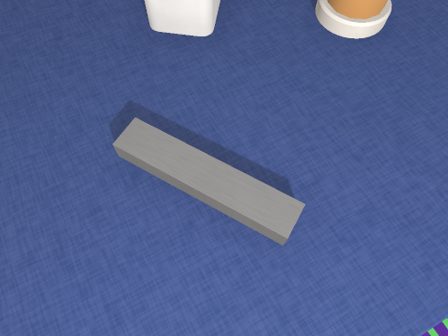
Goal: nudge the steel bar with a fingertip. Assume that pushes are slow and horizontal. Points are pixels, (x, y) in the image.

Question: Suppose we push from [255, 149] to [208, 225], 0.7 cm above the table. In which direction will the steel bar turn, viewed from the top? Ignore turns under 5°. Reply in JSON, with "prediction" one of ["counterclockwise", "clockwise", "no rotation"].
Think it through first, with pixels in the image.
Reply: In the image, it goes mostly down.
The center of mass is at [205, 178].
The push's line passes right of the center of mass.
Pushing down, right of the center of mass, turns it clockwise.
Answer: {"prediction": "clockwise"}
